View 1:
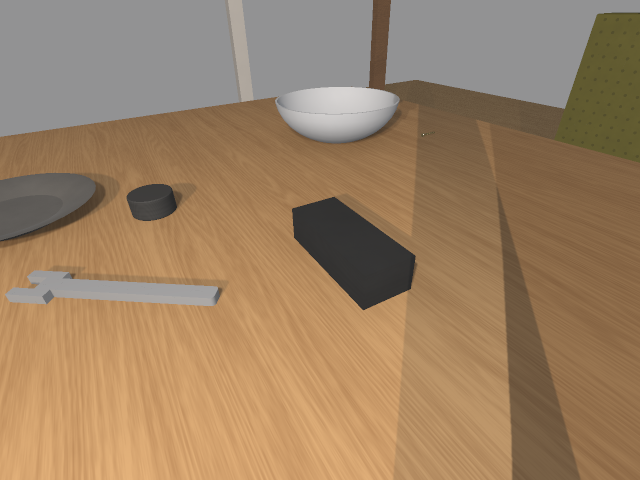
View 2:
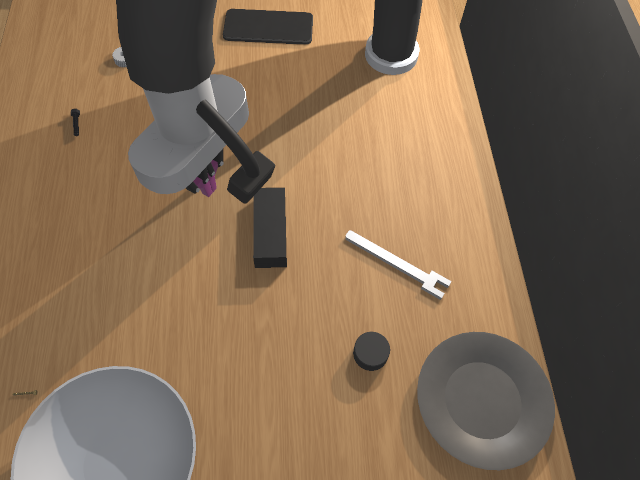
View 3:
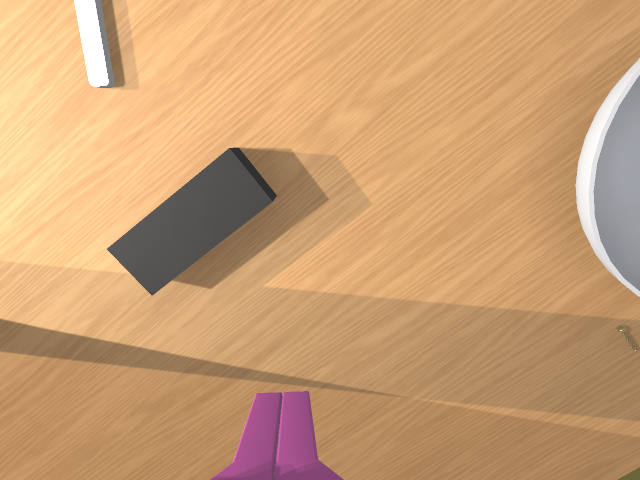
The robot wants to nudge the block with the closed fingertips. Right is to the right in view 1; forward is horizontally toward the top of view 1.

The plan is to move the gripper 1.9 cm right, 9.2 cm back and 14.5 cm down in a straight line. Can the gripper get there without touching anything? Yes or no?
Yes
